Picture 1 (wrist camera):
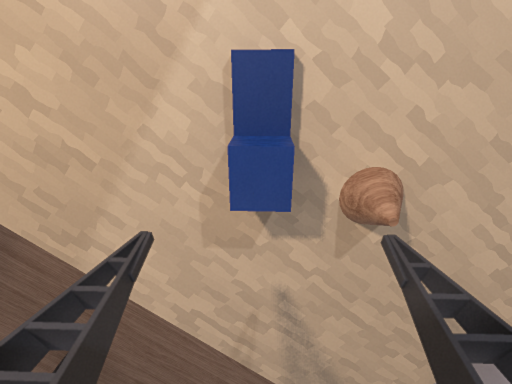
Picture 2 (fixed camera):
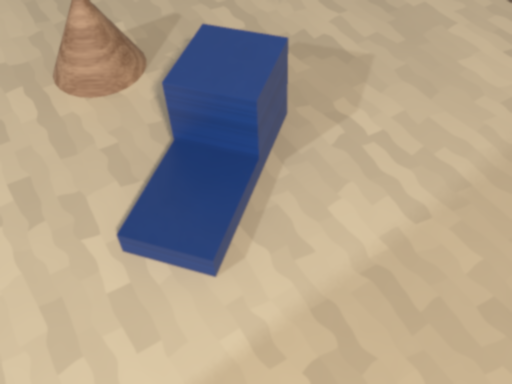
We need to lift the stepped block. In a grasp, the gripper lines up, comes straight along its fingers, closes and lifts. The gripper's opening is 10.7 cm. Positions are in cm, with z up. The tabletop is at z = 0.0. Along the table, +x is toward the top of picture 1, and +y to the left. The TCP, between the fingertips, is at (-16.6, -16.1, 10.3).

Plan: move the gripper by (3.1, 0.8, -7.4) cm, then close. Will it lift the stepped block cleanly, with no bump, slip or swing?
Yes

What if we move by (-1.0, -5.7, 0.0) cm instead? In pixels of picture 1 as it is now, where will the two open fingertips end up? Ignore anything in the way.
(271, 255) and (500, 259)

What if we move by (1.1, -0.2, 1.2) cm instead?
(143, 228) and (404, 231)

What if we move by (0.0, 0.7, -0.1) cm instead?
(140, 233) and (365, 236)

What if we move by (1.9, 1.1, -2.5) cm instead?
(146, 180) and (348, 181)

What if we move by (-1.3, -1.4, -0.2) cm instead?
(186, 256) and (404, 259)

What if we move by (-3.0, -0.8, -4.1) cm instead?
(196, 241) and (360, 243)

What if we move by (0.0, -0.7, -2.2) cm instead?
(182, 214) and (379, 216)
